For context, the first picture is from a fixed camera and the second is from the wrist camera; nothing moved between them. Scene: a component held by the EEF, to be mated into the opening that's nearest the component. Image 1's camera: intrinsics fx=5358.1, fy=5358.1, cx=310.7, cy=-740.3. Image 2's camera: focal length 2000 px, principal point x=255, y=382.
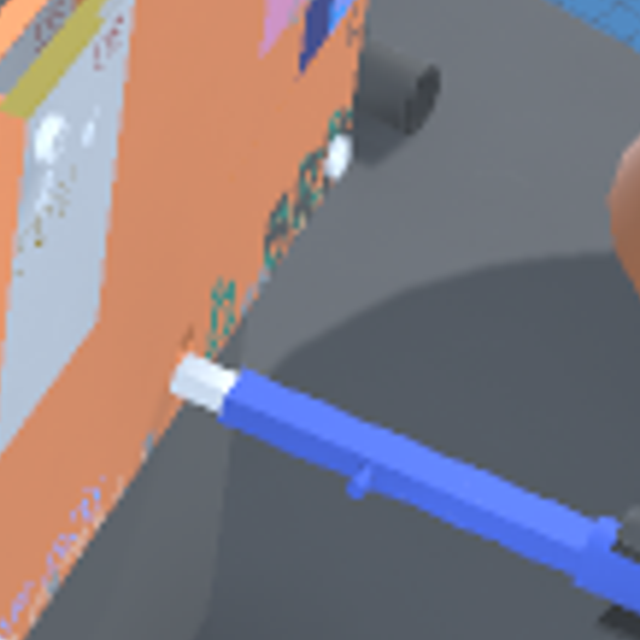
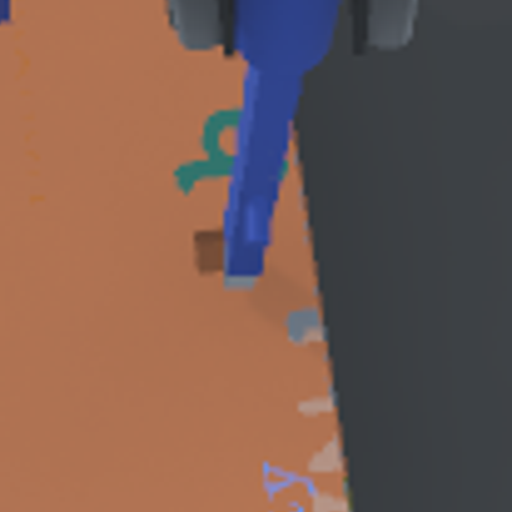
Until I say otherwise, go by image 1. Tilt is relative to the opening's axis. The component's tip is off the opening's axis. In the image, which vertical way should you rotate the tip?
Down
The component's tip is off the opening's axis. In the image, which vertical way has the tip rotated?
Up
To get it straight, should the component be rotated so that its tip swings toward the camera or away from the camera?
Away from the camera
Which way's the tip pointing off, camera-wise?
Toward the camera.
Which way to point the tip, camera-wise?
Away from the camera.
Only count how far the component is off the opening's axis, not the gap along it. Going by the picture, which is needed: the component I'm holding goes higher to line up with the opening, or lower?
higher
